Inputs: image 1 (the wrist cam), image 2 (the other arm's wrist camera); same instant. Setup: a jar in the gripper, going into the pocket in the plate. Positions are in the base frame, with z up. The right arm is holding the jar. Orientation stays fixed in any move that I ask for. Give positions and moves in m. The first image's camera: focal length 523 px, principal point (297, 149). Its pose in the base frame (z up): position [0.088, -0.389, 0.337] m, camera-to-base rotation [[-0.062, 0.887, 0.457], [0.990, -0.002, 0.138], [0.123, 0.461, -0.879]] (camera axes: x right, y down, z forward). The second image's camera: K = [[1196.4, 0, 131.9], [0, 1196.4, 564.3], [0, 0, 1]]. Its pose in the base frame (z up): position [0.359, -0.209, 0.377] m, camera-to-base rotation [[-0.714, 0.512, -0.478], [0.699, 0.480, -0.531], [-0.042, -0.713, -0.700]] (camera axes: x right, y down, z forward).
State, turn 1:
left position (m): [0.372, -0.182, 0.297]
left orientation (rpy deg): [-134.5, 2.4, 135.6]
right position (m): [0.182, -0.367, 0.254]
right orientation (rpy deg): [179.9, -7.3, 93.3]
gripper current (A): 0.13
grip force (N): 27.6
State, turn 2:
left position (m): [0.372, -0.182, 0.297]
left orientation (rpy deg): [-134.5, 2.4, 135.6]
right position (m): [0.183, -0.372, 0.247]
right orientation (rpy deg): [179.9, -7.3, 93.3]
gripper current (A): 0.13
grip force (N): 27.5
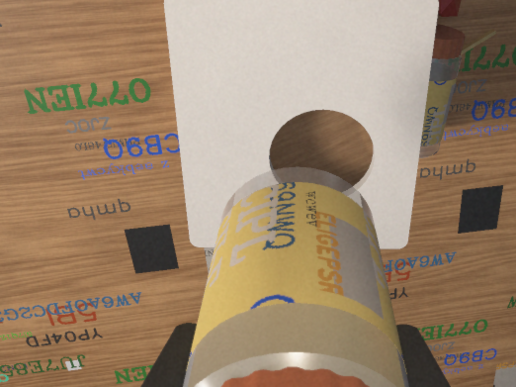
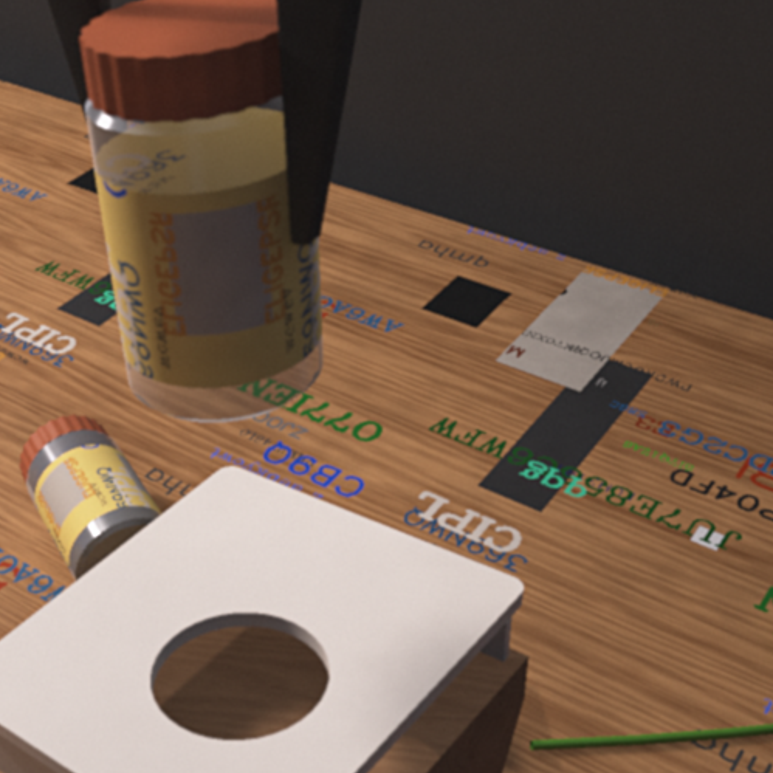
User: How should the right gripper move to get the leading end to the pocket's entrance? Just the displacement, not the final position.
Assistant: [0.017, 0.022, -0.078]
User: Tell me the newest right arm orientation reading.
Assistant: [179.9, -7.3, 93.3]
